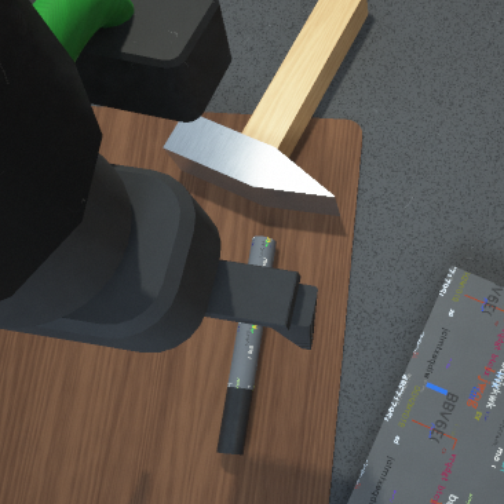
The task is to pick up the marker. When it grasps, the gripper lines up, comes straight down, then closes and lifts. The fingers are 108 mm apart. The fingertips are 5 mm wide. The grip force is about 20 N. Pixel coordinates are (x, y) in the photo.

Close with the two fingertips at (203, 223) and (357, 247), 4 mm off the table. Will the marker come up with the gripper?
No
